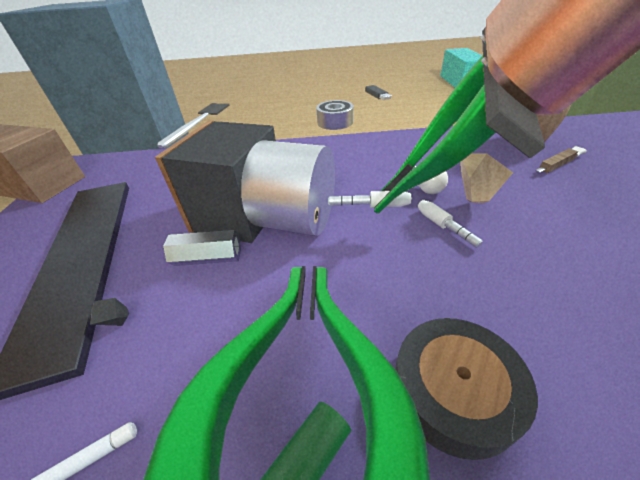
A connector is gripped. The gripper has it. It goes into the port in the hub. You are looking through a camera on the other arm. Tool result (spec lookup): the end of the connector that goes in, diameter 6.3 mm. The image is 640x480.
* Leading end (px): (328, 201)
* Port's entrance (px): (316, 215)
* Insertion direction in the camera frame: [-0.95, -0.17, 0.26]
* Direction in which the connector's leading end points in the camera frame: [-1.00, 0.02, 0.07]
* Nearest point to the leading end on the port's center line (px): (323, 216)

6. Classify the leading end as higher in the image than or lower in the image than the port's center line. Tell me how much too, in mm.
10.8 mm higher

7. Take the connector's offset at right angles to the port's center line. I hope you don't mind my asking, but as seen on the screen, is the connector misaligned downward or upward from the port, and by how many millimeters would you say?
Upward, 10.8 mm

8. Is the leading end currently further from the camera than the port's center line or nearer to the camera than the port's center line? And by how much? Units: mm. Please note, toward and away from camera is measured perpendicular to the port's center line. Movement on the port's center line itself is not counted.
Can't tell exactly from this view: somewhere between 6.0 mm further and 17.0 mm further. I'd look again from closer, or from another side.

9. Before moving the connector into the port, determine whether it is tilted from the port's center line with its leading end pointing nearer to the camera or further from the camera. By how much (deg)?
12 degrees nearer
